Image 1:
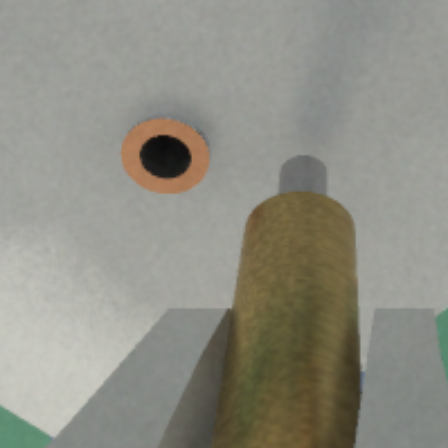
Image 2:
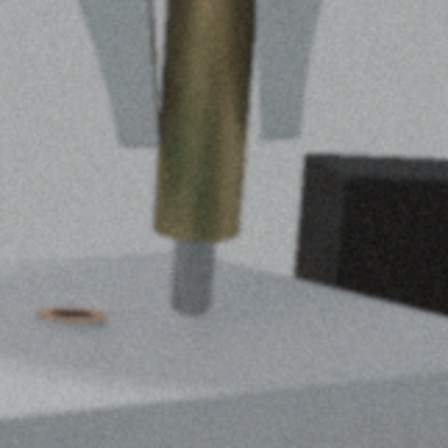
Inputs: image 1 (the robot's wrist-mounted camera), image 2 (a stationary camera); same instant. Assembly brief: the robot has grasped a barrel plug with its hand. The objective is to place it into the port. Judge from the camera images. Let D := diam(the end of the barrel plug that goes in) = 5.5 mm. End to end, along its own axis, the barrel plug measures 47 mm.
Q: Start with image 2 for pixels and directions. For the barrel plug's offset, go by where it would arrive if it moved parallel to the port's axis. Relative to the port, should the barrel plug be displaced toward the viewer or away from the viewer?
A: Away from the viewer

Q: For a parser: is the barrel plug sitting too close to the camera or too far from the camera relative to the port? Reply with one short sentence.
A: It is too close to the camera.

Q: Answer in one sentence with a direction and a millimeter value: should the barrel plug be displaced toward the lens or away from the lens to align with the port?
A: It should be displaced 2 mm away from the lens.

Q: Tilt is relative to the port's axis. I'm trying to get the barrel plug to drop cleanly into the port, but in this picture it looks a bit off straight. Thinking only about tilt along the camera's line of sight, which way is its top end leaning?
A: Toward the camera

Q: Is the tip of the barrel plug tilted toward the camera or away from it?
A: away

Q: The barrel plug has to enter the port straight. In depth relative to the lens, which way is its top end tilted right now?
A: Toward the lens

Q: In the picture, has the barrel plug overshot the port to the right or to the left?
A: It has overshot to the right.
